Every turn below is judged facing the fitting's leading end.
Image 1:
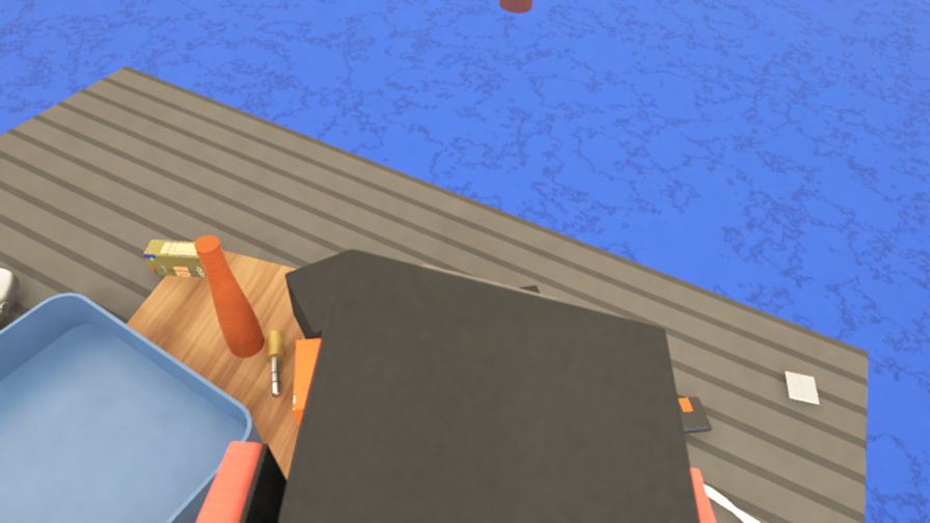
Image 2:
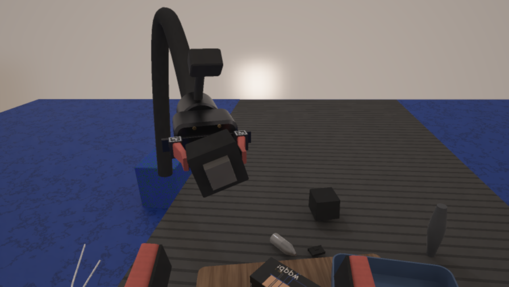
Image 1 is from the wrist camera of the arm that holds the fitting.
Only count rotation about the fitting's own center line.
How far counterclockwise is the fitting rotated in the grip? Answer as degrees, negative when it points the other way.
+16.8
